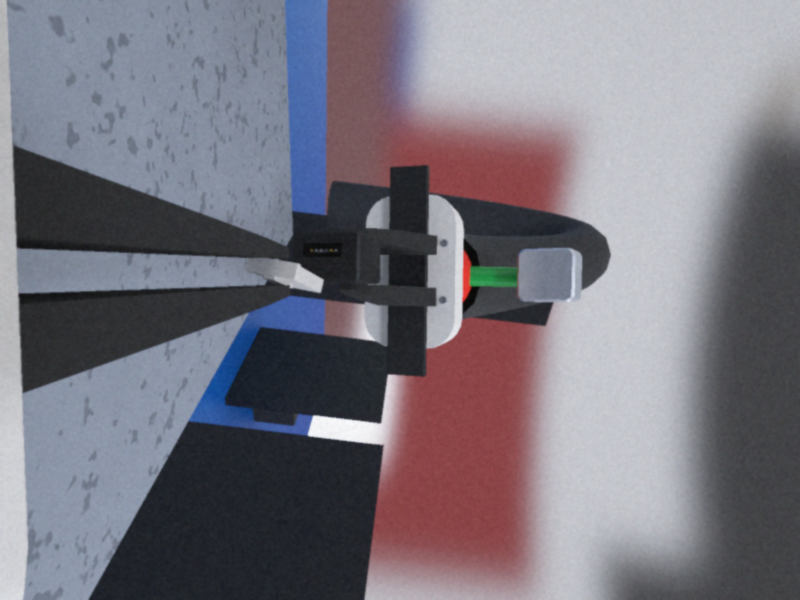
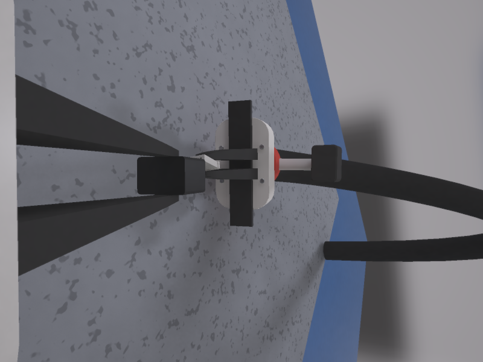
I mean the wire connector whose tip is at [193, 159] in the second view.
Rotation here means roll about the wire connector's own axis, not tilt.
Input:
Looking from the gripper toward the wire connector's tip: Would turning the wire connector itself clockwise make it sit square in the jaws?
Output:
no
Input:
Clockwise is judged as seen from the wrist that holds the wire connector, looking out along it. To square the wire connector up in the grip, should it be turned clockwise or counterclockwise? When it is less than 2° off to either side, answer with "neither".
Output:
counterclockwise
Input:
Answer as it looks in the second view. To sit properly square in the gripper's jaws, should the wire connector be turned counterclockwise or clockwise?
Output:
clockwise
